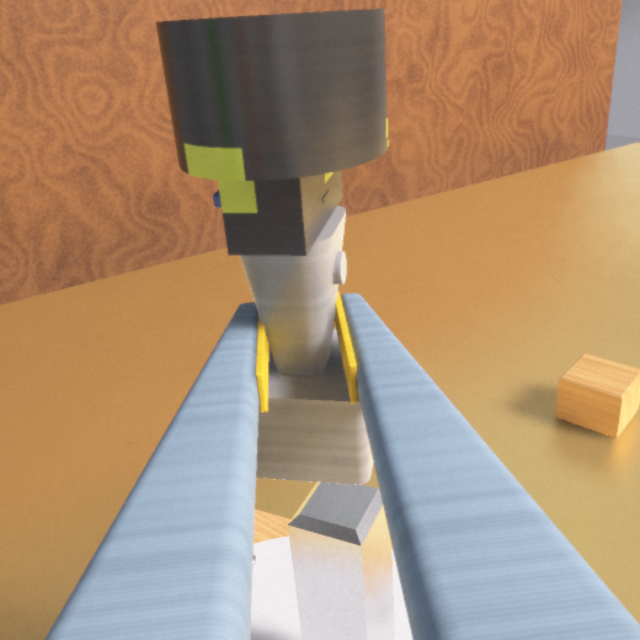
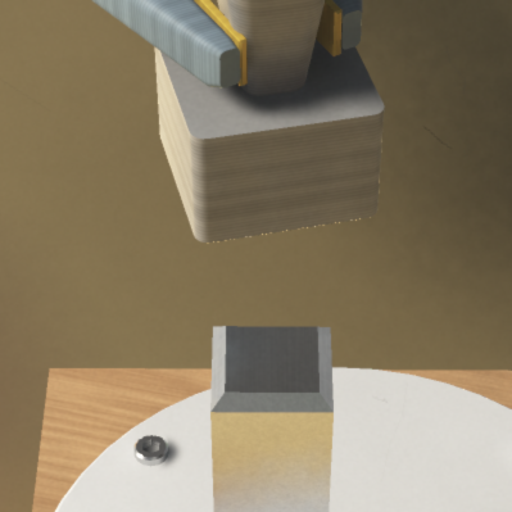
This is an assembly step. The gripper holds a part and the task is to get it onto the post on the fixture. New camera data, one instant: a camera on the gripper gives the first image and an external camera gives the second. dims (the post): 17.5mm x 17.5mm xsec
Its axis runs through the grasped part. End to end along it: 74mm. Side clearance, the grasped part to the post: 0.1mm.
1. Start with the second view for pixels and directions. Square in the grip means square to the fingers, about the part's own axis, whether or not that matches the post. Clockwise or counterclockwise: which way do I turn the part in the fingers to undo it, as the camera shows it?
counterclockwise
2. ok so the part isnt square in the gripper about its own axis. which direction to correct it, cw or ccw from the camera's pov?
ccw
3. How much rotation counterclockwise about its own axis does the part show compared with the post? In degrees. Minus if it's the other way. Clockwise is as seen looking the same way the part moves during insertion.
14.2
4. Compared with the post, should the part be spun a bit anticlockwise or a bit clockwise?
clockwise
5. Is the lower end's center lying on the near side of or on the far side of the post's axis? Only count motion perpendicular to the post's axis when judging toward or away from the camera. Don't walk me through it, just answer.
far side
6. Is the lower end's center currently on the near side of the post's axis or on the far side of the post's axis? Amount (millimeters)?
10.9 mm to the far side
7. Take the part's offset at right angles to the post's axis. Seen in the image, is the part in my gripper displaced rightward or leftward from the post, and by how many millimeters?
Leftward, 0.9 mm
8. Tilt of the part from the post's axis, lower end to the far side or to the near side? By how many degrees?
0.1° to the far side
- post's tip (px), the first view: (339, 501)
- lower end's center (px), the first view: (312, 438)
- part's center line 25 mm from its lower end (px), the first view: (301, 321)
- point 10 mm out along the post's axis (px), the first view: (336, 465)
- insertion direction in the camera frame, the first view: [0.06, 0.91, 0.42]
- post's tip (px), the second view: (272, 358)
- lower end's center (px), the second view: (266, 173)
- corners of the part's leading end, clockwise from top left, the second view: (157, 130), (330, 106), (381, 217), (197, 246)
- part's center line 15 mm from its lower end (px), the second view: (266, 81)
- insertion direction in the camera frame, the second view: [-0.06, 0.66, 0.75]
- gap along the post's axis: 25.1 mm
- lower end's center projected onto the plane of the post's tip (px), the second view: (266, 306)
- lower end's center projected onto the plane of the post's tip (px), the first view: (321, 536)
